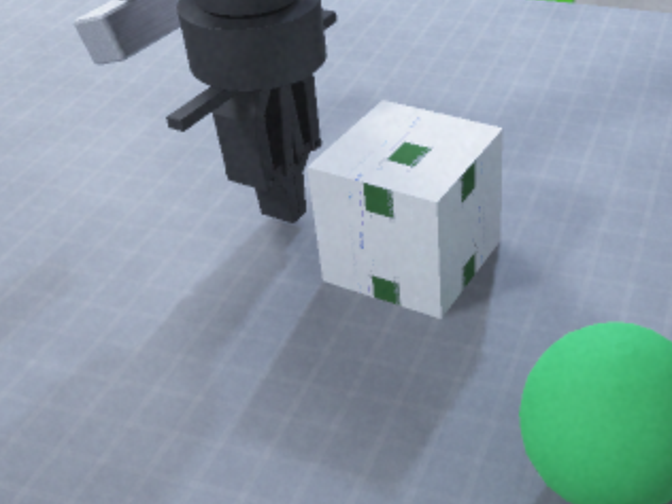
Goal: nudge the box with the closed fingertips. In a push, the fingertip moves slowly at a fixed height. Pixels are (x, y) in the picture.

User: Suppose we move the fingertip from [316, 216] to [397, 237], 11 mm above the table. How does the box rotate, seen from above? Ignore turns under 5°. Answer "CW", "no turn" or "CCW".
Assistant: no turn
